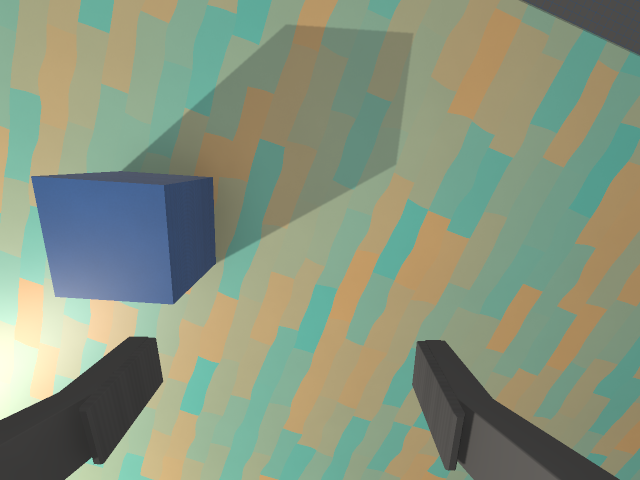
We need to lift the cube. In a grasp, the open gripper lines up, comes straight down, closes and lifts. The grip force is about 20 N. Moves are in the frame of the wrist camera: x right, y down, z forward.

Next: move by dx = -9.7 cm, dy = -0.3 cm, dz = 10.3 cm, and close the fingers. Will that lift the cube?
No.
